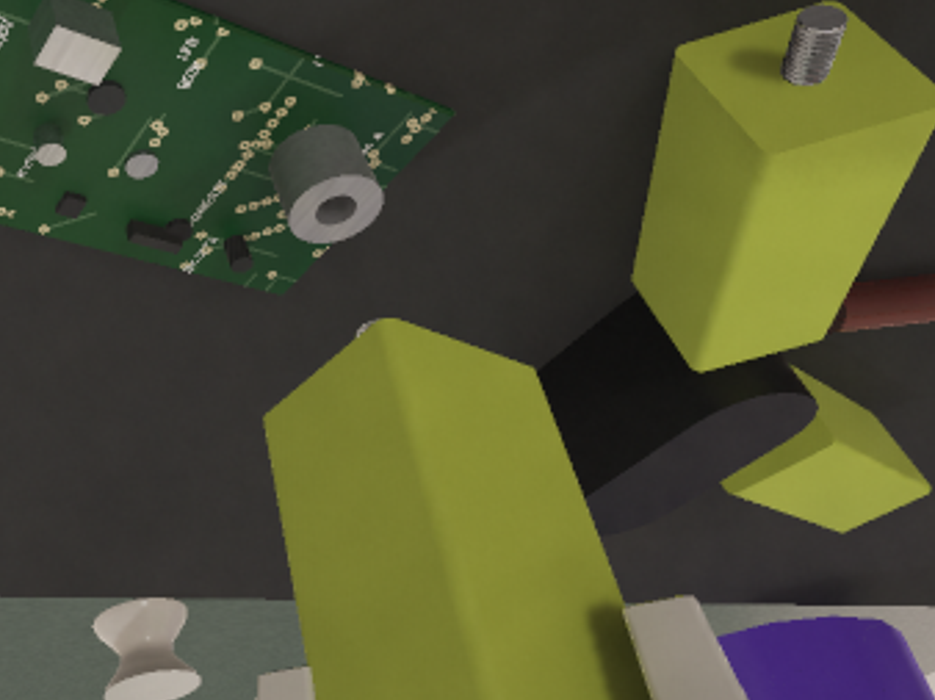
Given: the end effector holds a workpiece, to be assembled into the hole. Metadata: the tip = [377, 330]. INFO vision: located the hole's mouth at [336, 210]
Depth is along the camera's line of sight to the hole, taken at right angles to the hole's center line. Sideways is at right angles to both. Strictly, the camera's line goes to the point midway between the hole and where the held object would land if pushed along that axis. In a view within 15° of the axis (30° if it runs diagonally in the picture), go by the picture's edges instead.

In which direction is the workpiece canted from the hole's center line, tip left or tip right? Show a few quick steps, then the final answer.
Tip at [377, 330]
30 mm back along its center line: [436, 543]
If it were straight, that would be at [467, 541]
The difference has a component of 29.3 px left
At about 9.07 px/mm, that's 29.3 / 9.07 = 3.2 mm
Its tail end leans asin(3.2 / 30) = 6° that way, so its tip points right
Final answer: Right
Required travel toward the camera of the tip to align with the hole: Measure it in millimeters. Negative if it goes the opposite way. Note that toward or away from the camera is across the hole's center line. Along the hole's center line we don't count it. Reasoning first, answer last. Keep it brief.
Tip at [377, 330], hole at [336, 210]
Gap along the axis ≈ 24.0 mm
Pushed straight in, it lands at [323, 204]
Its miss has a component of 10.5 px toward the camera
Scale that way ≈ 4.24 px/mm
Offset = 10.5 / 4.24 = 2.5 mm
Final answer: -2.5
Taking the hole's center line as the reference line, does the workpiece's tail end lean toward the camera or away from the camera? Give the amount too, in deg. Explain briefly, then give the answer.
Tip at [377, 330]
30 mm back along its center line: [436, 543]
If it were straight, that would be at [467, 541]
The difference has a component of 5.6 px toward the camera
At about 3.41 px/mm, that's 5.6 / 3.41 = 1.6 mm
Its tail end leans asin(1.6 / 30) = 3° that way, so its tip points away from the camera
Final answer: Toward, 3 deg
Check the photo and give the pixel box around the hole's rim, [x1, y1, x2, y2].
[315, 195, 356, 225]
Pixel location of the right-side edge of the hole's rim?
[356, 202]
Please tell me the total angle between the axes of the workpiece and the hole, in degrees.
7 deg
